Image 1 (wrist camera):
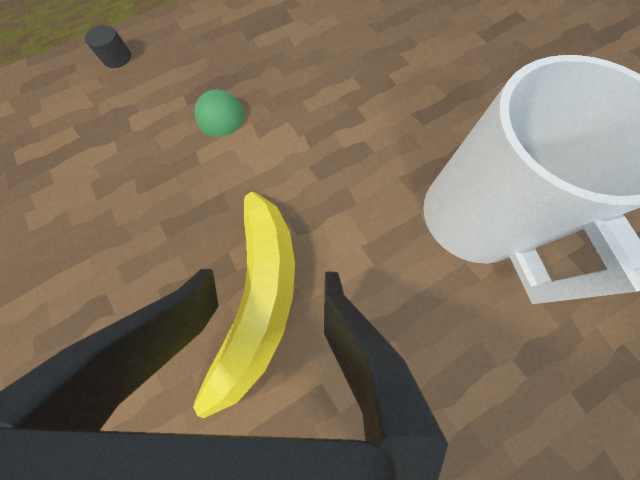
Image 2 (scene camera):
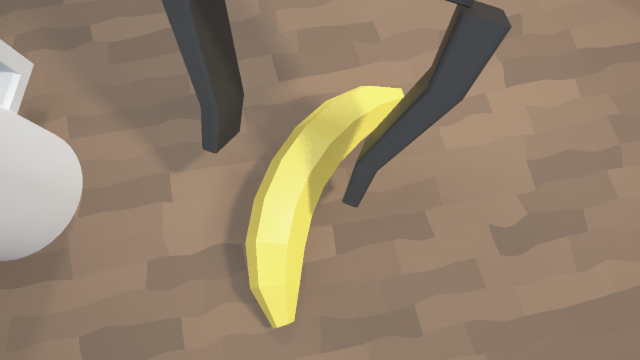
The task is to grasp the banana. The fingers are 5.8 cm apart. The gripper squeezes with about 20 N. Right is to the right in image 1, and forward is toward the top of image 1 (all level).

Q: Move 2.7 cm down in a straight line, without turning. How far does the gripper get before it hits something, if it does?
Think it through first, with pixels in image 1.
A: Path of the gripper's tip: [270, 290] to [278, 296]
Height above the table: 2.6 cm to 0.0 cm
After 1.9 cm, a finger hits the table at [221, 309].
Answer: About 1.9 cm
